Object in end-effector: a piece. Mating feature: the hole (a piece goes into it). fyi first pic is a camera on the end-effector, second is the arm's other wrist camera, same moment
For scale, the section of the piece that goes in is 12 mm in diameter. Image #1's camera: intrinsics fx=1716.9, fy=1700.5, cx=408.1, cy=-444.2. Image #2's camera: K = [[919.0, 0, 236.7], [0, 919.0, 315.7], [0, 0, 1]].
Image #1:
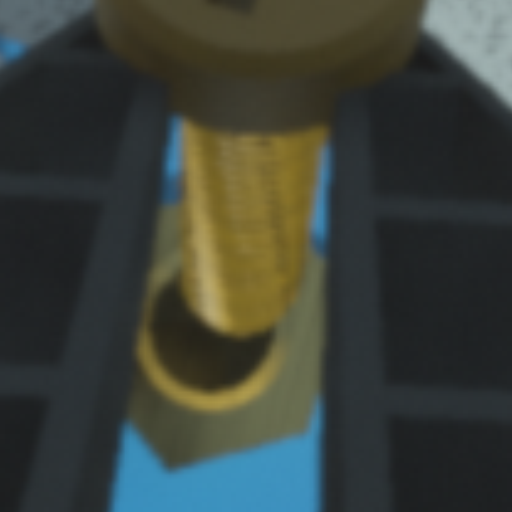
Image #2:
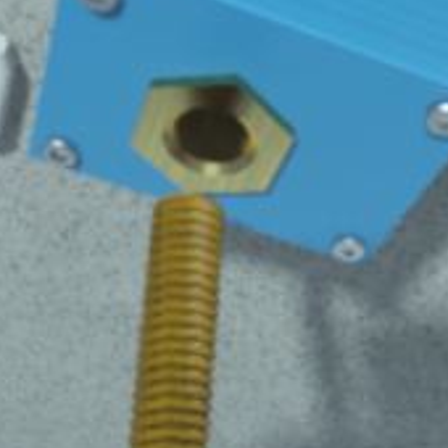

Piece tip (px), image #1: (243, 272)
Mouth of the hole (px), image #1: (214, 321)
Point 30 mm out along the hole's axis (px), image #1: (252, 269)
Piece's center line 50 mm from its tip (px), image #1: (257, 67)
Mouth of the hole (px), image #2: (209, 142)
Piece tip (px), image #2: (188, 210)
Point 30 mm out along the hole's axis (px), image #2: (176, 288)
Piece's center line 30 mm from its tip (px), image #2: (174, 383)
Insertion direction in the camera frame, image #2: [0.15, -0.83, 0.54]
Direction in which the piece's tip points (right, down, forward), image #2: [0.05, -0.90, 0.44]
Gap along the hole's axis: 13 mm
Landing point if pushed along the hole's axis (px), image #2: (202, 152)
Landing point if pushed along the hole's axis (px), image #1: (228, 294)
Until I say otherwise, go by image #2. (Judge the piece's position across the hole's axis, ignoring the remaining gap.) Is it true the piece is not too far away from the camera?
No
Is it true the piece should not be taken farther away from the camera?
Yes
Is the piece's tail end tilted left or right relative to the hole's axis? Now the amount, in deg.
Right, 7°
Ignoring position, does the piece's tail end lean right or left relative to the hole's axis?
Right
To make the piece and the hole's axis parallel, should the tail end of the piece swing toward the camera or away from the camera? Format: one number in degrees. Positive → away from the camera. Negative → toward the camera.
-6
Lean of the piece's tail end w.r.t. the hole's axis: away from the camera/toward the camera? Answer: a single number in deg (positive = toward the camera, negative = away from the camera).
-6
